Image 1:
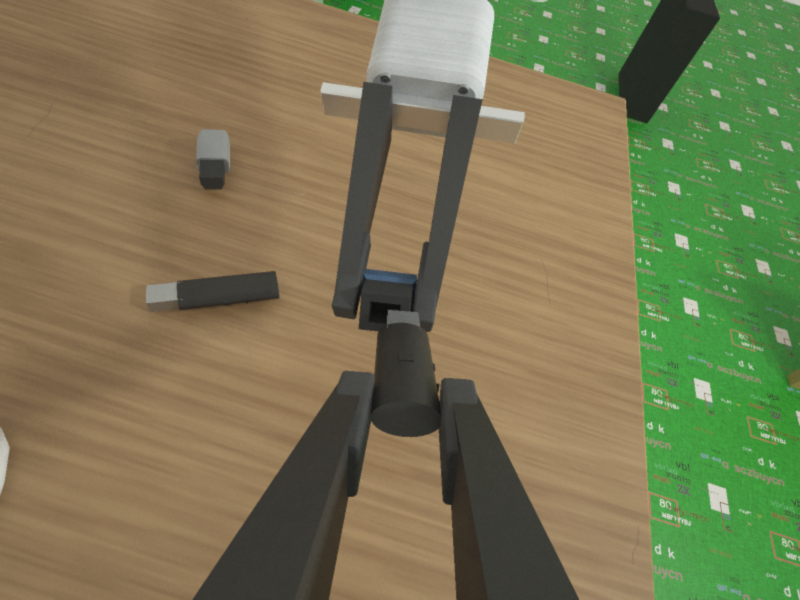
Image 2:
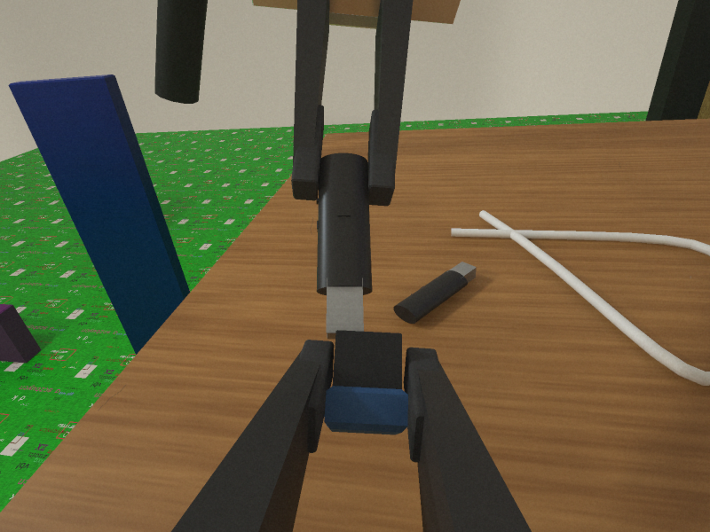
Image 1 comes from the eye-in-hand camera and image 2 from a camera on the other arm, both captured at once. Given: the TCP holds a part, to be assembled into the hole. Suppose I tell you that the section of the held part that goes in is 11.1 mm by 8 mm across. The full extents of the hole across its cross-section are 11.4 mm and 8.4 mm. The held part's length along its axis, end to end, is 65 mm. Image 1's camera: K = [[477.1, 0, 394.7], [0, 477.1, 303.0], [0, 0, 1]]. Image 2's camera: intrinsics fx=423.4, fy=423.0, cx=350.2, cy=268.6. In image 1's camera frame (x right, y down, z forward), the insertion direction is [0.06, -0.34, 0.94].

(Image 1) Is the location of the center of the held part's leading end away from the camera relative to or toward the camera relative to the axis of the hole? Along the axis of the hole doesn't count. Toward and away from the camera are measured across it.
away
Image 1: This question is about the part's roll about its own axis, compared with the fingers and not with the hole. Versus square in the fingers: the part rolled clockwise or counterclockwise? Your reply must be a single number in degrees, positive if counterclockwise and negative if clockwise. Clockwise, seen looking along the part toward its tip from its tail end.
-2
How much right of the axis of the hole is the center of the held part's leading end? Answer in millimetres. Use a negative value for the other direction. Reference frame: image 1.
+7.0
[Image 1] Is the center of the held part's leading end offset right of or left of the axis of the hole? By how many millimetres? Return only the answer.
7.0 mm right
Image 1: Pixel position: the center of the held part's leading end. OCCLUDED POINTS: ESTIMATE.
(402, 320)
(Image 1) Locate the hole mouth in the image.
(384, 313)
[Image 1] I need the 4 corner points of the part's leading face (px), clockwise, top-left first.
(388, 309), (417, 312), (415, 331), (387, 328)
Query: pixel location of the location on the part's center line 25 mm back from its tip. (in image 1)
(403, 349)
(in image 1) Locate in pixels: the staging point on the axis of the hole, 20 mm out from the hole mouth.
(379, 334)
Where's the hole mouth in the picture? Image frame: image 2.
(367, 338)
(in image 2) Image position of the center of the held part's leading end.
(344, 336)
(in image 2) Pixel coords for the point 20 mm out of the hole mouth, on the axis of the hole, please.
(369, 276)
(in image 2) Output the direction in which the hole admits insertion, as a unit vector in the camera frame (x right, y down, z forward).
[-0.05, 0.92, -0.40]
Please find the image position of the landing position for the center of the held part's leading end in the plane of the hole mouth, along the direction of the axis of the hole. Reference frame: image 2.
(344, 338)
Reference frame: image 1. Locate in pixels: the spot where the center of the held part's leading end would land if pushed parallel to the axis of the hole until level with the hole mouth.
(402, 319)
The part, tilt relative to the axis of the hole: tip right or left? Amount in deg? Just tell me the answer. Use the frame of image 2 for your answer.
4° right
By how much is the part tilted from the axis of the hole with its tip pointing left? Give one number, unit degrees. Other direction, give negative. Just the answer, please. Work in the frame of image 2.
-4
